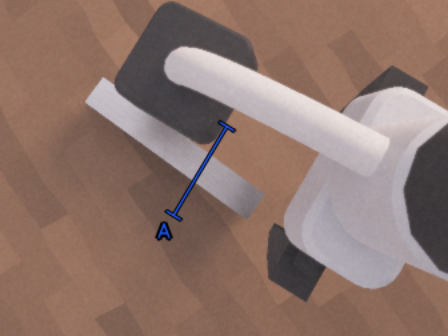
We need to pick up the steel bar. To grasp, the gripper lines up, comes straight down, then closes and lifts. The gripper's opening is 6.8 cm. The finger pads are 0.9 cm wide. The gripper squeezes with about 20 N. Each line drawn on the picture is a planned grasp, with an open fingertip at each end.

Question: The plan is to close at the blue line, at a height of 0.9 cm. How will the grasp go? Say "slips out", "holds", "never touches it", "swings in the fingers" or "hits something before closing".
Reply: holds
